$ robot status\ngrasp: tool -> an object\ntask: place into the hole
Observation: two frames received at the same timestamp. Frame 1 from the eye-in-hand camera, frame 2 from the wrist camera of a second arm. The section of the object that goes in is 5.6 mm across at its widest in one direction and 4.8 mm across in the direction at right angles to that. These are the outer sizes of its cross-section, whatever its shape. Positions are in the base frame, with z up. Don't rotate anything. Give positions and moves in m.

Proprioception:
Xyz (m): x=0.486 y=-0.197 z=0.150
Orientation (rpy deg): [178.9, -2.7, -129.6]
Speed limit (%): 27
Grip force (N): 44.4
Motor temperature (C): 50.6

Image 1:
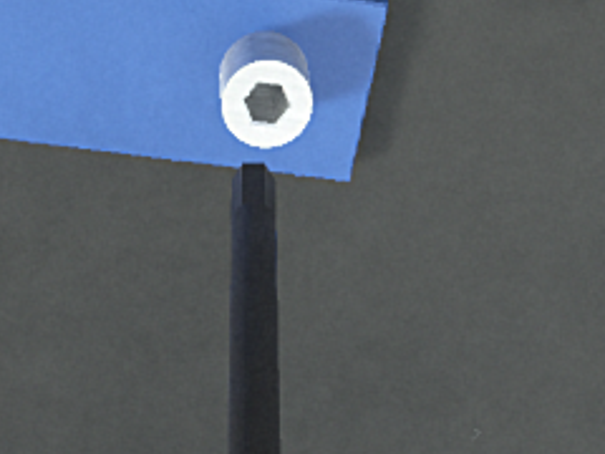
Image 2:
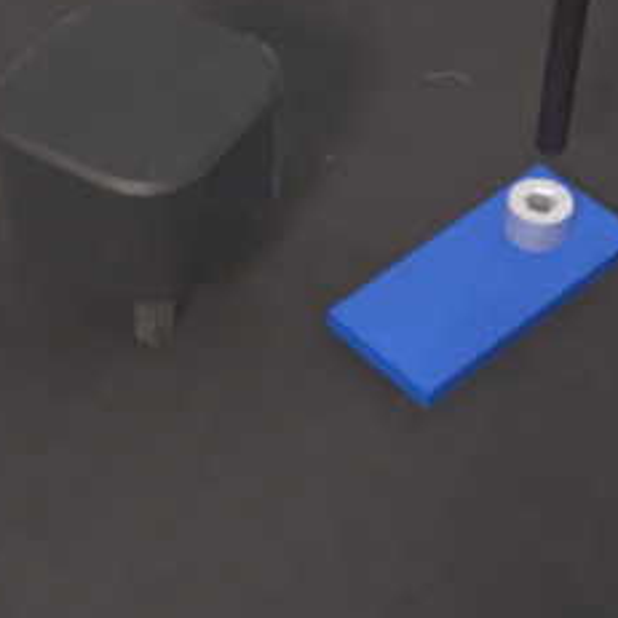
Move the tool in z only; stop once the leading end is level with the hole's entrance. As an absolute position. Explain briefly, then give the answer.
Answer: Now at x=0.486 y=-0.197 z=0.150
Move by x=0.000 y=0.000 z=-0.016
x: 0.486 + 0.000 = 0.486
y: -0.197 + 0.000 = -0.197
z: 0.150 - 0.016 = 0.134
Final answer: x=0.486 y=-0.197 z=0.134

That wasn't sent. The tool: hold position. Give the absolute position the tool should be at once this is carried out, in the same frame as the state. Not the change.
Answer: x=0.486 y=-0.197 z=0.150
